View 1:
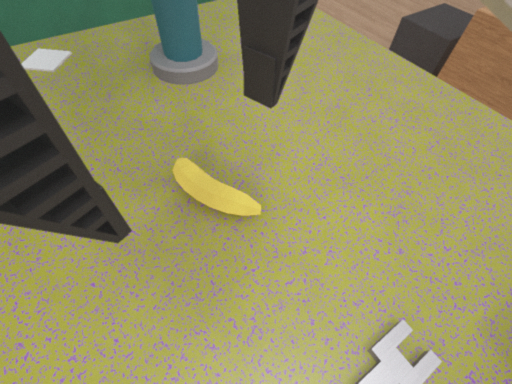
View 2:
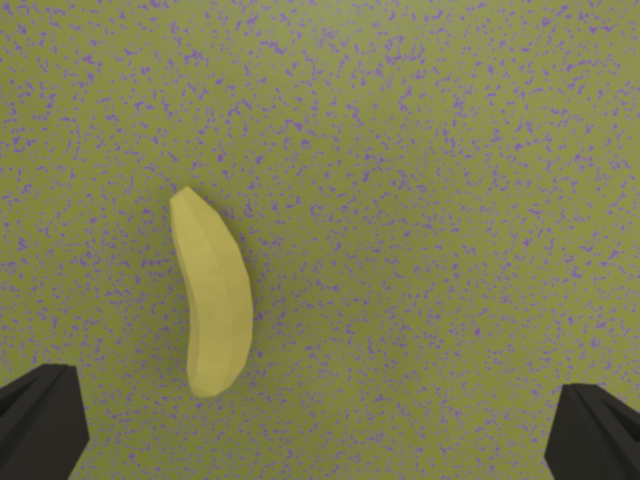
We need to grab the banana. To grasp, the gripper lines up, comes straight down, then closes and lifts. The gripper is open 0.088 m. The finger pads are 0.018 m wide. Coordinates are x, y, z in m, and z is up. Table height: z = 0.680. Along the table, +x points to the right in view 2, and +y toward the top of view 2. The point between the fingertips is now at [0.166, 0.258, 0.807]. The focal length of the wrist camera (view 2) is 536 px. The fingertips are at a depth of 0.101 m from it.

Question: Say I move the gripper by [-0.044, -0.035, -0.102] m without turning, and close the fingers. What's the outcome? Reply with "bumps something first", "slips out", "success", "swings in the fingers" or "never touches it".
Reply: never touches it

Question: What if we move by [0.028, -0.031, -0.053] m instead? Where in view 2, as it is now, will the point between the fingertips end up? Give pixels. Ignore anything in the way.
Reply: [413, 369]

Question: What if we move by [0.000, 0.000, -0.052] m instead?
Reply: [322, 280]
